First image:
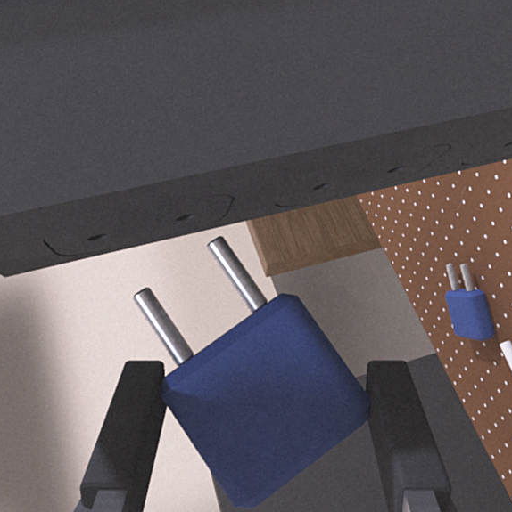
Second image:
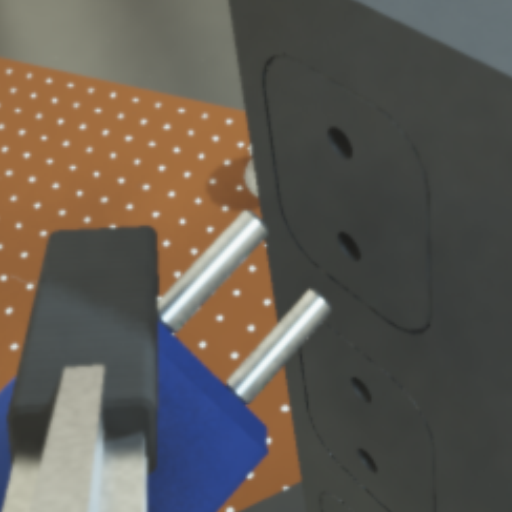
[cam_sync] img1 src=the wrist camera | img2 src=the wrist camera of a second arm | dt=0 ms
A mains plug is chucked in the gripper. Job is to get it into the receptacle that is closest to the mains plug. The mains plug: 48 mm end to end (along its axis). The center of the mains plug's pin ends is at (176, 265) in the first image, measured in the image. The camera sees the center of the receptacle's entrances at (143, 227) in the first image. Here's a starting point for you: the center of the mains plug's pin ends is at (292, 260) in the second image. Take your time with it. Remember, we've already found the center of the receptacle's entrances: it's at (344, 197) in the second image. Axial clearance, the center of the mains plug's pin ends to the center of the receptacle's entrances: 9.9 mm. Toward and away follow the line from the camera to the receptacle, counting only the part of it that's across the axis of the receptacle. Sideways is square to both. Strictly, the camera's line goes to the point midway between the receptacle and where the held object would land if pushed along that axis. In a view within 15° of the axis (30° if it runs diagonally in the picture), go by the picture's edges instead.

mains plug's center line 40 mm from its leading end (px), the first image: (285, 423)
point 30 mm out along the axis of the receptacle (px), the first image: (175, 366)
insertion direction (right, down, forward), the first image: [-0.26, -0.94, 0.21]
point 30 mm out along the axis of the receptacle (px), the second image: (166, 320)
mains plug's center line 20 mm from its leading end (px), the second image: (187, 374)
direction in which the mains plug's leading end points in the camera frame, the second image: [0.68, -0.69, 0.25]
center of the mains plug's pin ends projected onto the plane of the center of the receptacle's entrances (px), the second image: (345, 223)
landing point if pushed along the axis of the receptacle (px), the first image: (166, 222)
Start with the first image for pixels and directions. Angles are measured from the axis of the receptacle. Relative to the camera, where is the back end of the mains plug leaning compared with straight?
Away from the camera
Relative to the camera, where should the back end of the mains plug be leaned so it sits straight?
Toward the camera
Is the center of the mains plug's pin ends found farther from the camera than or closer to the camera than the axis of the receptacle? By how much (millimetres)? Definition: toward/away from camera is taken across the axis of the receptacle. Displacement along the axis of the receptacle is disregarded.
farther, 0.6 mm
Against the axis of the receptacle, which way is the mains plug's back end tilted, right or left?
right
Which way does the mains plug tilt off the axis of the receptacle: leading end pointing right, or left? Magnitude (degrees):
left, 21°
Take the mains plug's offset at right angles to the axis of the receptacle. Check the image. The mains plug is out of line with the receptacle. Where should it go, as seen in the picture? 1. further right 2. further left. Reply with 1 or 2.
2
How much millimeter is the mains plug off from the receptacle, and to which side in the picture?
5.1 mm to the right
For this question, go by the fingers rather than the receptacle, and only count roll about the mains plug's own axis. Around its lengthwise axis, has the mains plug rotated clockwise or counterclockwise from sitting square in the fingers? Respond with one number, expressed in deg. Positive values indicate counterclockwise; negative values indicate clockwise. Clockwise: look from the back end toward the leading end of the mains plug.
-3
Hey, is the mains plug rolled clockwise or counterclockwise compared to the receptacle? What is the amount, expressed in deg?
counterclockwise, 9°
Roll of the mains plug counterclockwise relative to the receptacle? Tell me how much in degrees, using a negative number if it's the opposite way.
9
